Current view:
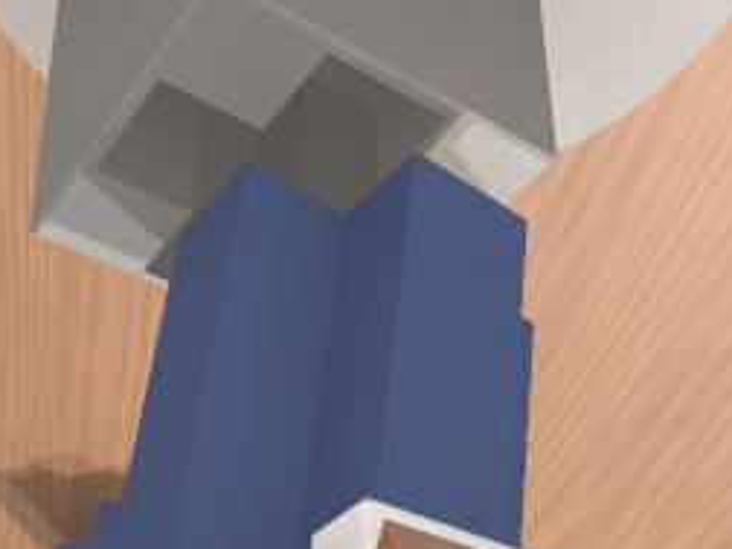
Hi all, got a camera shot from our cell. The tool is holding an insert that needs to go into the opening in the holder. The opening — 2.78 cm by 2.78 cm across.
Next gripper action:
Tilt the insert's rear end 7° to the right, pivoting on its leading end. Move the insert 6 mm to the left and 3 mm toward the viewer. Then slide it straight in.
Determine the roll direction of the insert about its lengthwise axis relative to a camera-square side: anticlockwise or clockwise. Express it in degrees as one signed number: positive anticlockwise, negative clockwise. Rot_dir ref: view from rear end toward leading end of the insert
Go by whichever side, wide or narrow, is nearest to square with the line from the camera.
-31
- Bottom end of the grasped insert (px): x=360, y=279
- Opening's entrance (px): x=283, y=200
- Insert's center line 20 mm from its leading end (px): x=331, y=495
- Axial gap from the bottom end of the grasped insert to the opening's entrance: 5 mm
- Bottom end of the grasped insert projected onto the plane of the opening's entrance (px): x=359, y=229
